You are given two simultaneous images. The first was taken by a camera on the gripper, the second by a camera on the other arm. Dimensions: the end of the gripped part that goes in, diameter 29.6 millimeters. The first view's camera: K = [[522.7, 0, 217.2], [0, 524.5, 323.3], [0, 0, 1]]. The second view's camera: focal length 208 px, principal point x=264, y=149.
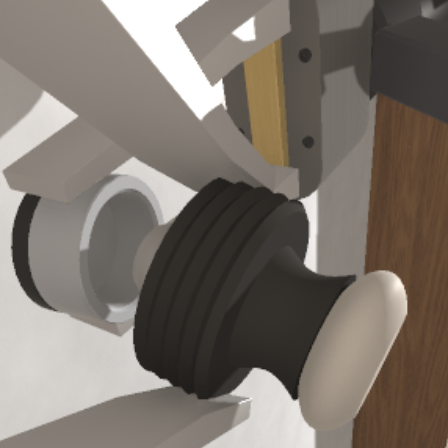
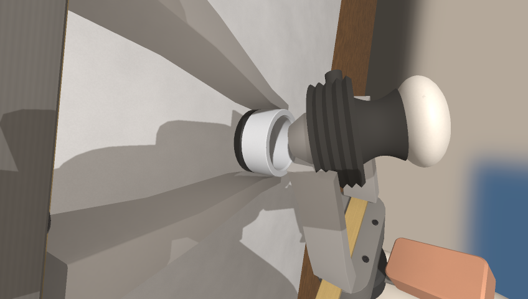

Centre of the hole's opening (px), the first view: x=127, y=251
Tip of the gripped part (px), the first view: x=153, y=256
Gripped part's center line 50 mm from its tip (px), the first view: x=311, y=332
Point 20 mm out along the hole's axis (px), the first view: x=188, y=261
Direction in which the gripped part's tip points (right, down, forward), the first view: [-0.85, -0.43, 0.32]
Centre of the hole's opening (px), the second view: x=284, y=143
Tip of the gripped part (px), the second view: x=293, y=140
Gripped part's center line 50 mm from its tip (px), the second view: x=390, y=126
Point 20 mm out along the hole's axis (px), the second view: x=315, y=146
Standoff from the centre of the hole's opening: 6.8 mm
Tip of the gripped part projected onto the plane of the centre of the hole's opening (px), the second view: x=283, y=140
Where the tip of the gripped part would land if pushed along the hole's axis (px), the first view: x=133, y=253
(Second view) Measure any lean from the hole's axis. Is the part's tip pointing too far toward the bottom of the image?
Yes
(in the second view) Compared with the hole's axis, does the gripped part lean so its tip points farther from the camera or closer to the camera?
Closer
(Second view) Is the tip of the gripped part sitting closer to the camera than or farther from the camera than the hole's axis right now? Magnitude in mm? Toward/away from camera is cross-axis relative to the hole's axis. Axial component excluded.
Closer, 2.0 mm
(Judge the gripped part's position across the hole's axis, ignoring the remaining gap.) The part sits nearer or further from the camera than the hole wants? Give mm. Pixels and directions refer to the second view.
Nearer, 2.0 mm.
